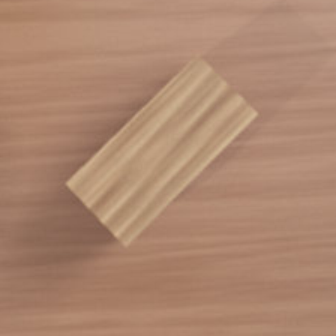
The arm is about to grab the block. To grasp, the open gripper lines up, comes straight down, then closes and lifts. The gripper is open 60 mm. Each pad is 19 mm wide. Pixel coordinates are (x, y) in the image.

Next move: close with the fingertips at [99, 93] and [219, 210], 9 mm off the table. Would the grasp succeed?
Yes
